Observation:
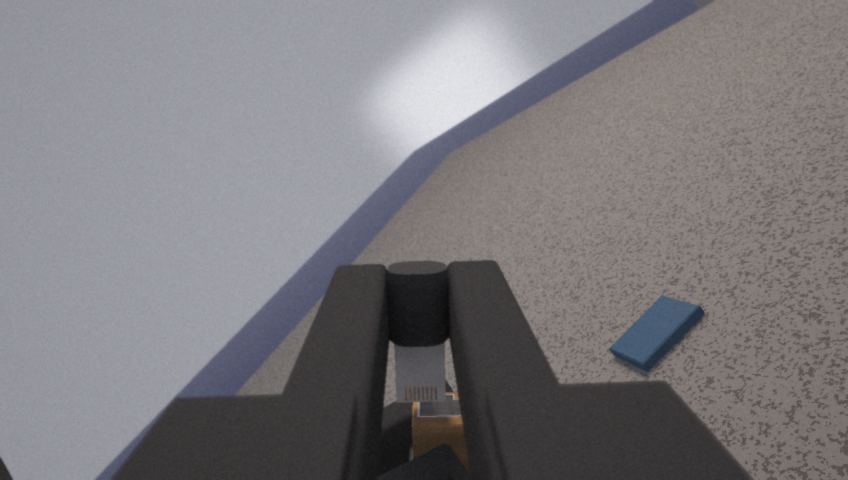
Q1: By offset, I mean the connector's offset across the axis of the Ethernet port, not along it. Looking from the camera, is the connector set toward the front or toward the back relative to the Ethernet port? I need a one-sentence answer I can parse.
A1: It is set toward the front.
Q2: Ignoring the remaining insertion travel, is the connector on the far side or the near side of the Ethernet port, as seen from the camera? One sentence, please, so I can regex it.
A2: It is on the near side.
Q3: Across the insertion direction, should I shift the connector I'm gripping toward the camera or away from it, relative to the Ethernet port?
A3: I should shift it away from the camera.
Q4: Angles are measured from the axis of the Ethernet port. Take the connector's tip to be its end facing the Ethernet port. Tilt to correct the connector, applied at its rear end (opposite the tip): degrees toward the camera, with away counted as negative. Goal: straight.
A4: 3.1°
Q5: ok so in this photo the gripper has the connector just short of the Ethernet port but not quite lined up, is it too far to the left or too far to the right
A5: too far to the left
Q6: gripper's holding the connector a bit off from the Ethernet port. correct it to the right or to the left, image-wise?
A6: to the right
